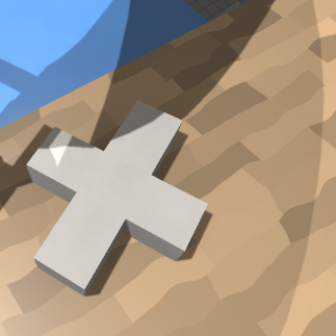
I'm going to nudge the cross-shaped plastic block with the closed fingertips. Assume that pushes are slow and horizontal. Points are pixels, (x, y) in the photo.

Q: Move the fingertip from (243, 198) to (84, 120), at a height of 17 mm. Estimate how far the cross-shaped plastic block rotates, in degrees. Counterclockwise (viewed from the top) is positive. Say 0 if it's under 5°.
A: 46

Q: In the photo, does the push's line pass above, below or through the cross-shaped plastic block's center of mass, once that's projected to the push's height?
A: Above it

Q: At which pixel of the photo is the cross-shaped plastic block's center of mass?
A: (112, 191)
